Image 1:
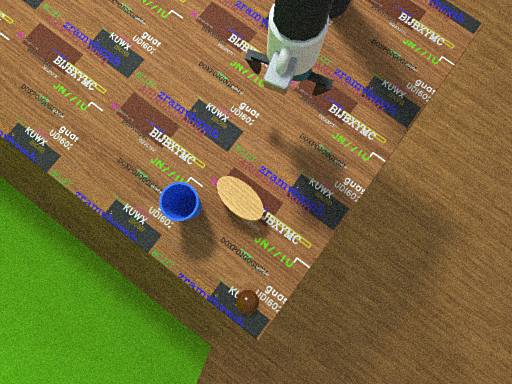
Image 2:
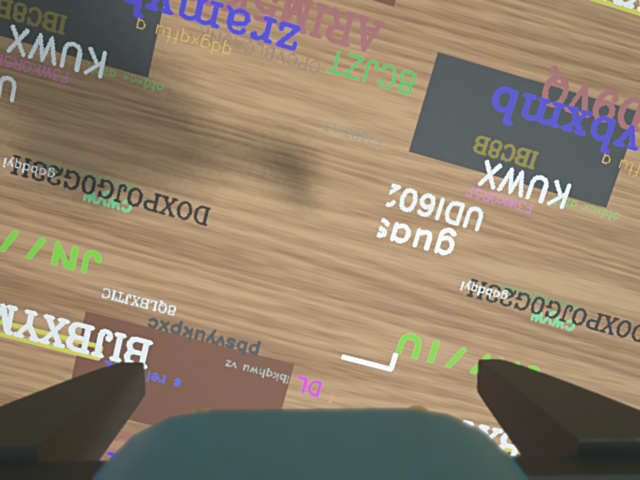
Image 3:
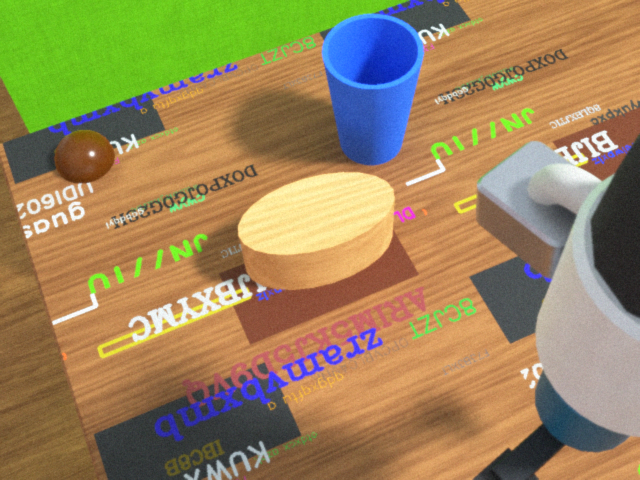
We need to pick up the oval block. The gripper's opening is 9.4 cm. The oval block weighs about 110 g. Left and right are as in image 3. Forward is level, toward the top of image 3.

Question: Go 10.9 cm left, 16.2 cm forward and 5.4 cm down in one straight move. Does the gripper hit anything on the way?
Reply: No
